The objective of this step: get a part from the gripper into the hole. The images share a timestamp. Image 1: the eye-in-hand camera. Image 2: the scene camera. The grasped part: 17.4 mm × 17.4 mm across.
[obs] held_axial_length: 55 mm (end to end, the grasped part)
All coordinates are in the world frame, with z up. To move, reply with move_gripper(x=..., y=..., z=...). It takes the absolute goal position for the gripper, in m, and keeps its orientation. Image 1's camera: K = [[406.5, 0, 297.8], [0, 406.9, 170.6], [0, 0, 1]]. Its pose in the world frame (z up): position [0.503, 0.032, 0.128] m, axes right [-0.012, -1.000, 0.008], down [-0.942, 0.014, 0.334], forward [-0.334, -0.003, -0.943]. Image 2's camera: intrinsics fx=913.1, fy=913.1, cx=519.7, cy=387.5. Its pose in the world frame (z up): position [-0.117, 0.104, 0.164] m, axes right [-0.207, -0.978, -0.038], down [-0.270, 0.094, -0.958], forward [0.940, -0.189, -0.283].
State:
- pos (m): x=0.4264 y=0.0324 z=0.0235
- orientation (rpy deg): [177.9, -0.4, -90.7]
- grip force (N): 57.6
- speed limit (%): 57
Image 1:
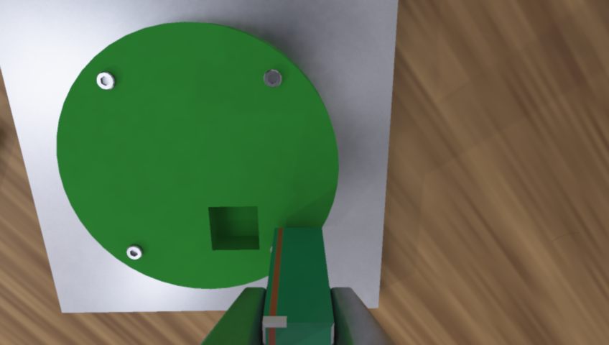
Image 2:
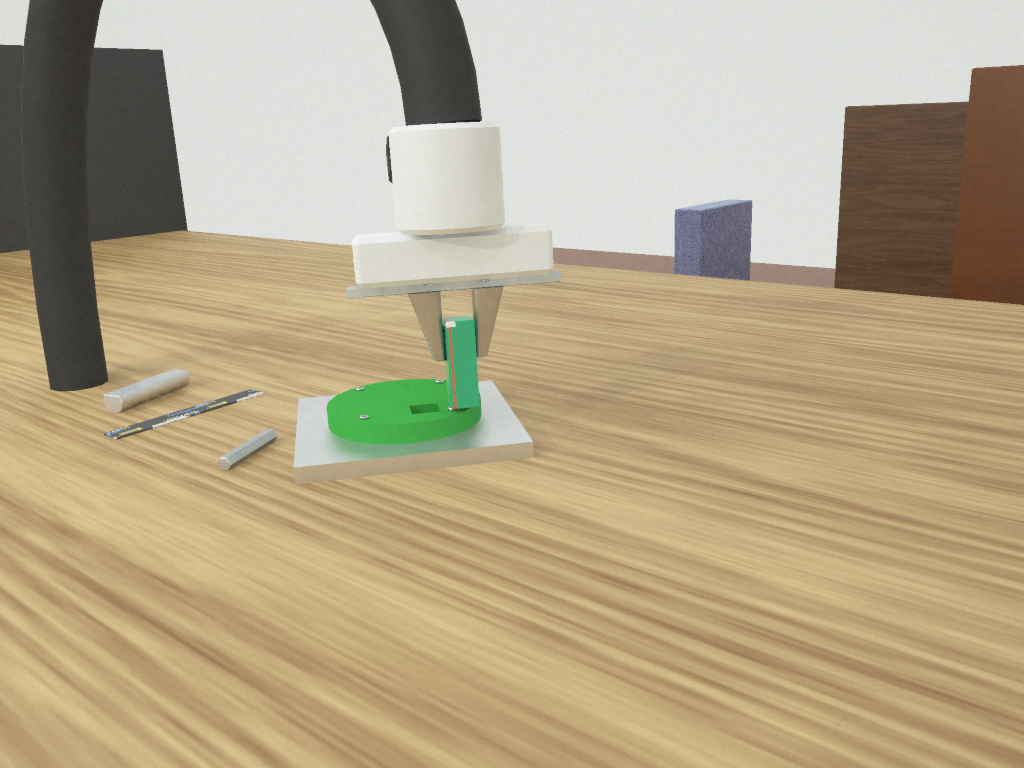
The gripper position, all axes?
x=0.4264 y=0.0324 z=0.0235
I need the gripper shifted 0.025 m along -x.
move_gripper(x=0.4014, y=0.0324, z=0.0235)
